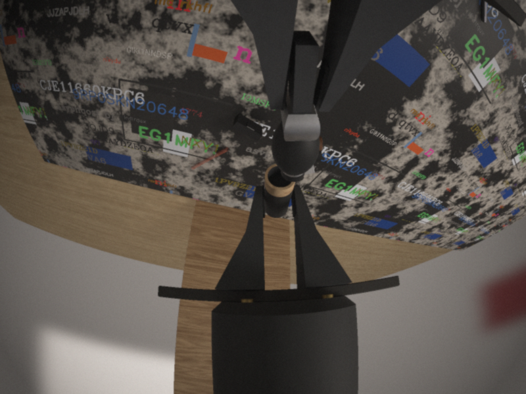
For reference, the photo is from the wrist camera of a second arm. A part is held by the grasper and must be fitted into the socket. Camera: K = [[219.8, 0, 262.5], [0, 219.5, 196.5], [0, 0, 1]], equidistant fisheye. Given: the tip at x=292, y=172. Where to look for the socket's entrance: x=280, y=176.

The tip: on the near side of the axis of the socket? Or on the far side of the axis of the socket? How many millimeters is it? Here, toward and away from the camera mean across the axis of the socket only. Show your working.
Tip at x=292, y=172, socket at x=280, y=176
Gap along the axis ≈ 6.4 mm
Pushed straight in, it lands at x=291, y=179
Its miss has a component of 0.9 px to the near side
Scale that way ≈ 1.63 px/mm
Offset = 0.9 / 1.63 = 0.6 mm
So: 0.6 mm to the near side

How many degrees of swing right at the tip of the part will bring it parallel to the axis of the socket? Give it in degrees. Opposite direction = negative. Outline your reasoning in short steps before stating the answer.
Tip at x=292, y=172
50 mm back along its center line: x=300, y=83
If it were straight, that would be at x=310, y=88
The difference has a component of 10.2 px left
At about 3.13 px/mm, that's 10.2 / 3.13 = 3.3 mm
Its rear end leans asin(3.3 / 50) = 4° that way, so its tip points right
So: -4

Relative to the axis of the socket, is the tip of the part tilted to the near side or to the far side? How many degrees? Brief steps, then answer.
If it were straight, the part would be seen about 33° from end-on
It's seen about 36° from end-on
Its rear end leans 36 - 33 = 3° to the far side, so its tip points to the near side
So: 3 degrees to the near side
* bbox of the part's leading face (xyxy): [281, 163, 304, 181]
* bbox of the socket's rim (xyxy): [267, 165, 293, 187]
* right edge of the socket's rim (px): x=293, y=178
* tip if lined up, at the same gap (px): x=281, y=169
